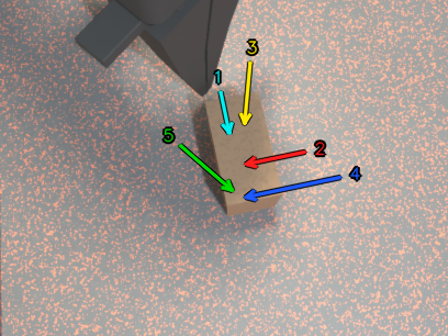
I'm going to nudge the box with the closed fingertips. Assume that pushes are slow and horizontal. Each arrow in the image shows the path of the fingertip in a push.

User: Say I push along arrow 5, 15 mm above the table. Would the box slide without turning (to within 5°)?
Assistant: No
